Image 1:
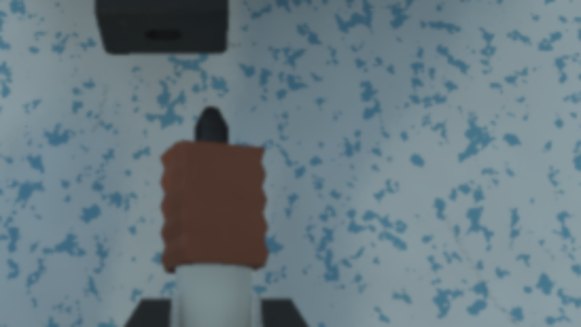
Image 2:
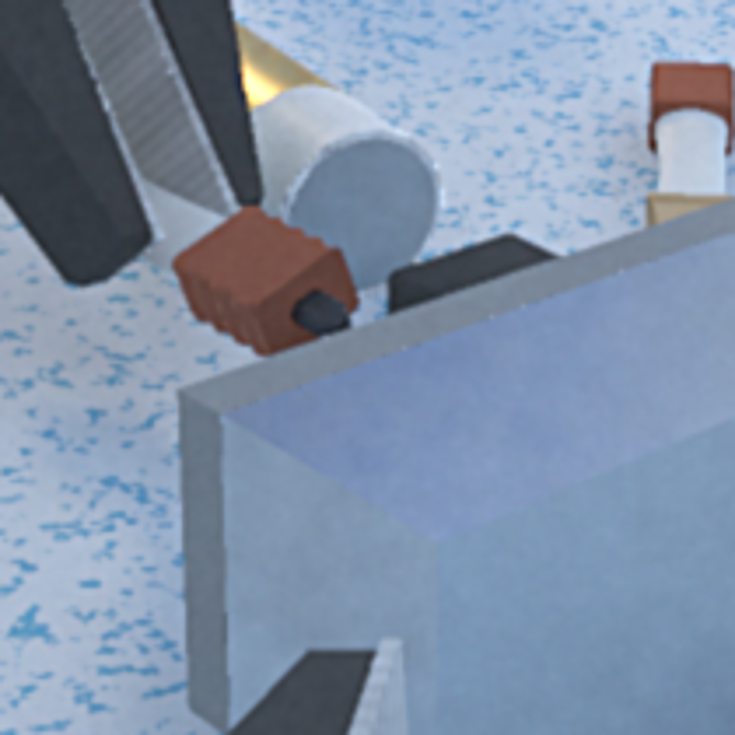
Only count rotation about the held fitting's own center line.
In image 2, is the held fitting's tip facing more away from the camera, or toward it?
toward

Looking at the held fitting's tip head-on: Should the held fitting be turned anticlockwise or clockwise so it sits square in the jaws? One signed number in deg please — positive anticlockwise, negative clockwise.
-20
